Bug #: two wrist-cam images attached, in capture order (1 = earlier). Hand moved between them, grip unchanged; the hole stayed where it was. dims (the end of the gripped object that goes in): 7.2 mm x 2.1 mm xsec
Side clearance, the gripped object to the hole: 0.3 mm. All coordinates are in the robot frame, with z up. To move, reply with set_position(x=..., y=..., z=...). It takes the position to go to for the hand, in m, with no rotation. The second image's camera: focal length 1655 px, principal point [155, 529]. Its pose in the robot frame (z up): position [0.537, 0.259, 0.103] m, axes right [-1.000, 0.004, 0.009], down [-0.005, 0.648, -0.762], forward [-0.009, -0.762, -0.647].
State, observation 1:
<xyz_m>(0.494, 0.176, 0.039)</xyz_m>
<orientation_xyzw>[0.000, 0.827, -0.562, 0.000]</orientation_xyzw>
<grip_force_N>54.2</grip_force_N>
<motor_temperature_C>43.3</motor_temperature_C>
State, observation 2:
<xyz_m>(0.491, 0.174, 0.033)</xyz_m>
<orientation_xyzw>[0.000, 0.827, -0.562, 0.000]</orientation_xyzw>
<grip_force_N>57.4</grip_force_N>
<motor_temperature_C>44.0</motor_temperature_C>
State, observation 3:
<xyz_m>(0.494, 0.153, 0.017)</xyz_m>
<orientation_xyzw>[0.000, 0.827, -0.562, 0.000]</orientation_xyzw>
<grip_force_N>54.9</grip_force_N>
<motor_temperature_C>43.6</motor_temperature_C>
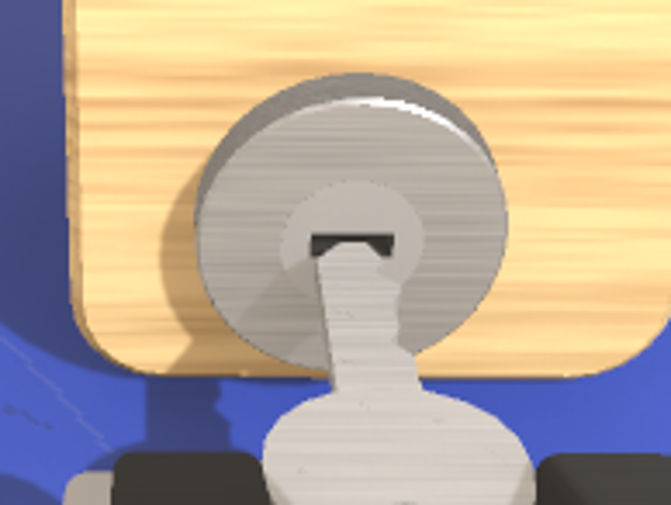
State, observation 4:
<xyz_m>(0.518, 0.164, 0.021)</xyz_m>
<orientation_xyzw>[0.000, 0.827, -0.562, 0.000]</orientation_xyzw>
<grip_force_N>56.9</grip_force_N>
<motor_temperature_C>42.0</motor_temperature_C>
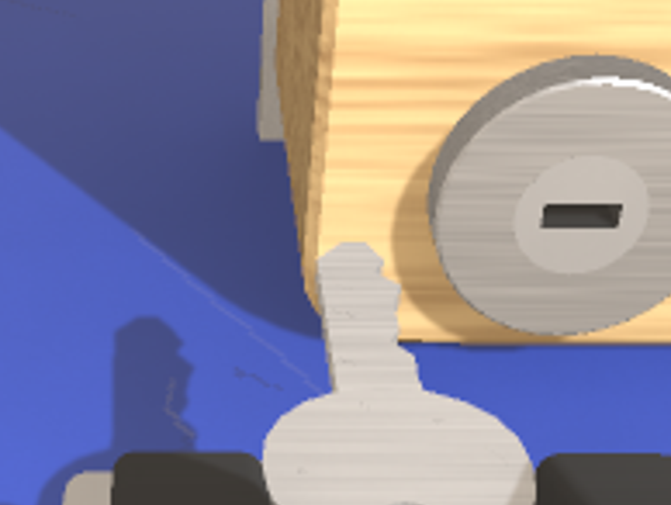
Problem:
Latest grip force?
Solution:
56.9 N
